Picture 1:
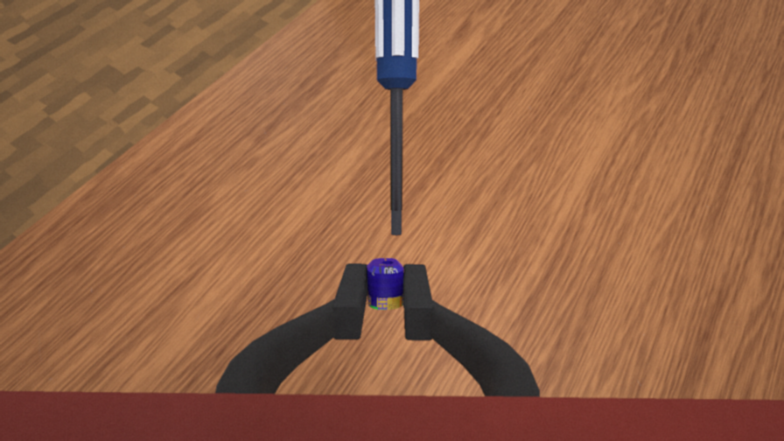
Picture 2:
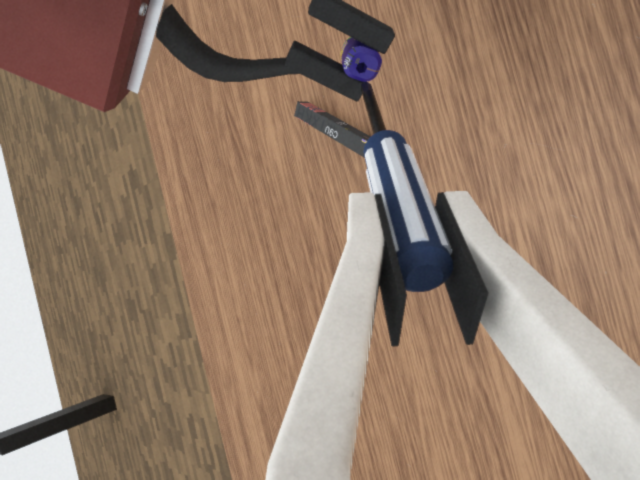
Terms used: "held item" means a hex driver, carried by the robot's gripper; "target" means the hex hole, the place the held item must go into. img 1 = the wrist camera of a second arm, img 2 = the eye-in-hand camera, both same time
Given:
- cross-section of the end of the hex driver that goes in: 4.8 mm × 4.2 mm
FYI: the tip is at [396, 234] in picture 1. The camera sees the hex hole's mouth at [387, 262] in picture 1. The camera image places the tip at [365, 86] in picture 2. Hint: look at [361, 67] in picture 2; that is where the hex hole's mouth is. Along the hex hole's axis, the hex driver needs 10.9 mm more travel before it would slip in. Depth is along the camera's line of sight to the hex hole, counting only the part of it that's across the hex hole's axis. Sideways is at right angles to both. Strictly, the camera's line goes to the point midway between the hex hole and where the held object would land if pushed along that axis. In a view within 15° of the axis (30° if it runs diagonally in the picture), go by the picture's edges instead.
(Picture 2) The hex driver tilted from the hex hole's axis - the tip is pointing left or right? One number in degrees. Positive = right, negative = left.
1.4
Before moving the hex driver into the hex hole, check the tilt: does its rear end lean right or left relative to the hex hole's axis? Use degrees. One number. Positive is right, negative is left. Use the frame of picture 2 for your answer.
-1.4
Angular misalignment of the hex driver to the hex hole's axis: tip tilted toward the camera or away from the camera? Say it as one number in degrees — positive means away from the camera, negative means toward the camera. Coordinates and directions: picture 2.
1.5
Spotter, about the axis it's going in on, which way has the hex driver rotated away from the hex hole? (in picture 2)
Counterclockwise
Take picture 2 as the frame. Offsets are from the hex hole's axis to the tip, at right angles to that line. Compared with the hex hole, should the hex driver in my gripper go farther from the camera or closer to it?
It should go closer to the camera.
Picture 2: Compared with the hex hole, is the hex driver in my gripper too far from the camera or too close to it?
It's too far from the camera.
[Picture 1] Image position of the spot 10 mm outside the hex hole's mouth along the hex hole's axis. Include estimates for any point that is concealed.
[387, 238]
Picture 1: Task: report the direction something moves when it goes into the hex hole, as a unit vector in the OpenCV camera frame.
[0.00, 0.98, 0.20]
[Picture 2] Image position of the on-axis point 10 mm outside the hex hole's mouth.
[364, 76]
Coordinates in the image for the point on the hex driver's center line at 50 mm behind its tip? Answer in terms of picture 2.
[382, 139]
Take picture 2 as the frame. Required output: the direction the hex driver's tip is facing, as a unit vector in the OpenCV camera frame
[-0.03, -0.61, 0.79]
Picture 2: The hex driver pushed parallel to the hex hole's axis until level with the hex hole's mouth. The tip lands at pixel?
[362, 77]
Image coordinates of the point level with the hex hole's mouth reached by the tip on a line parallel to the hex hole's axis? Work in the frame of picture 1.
[396, 260]
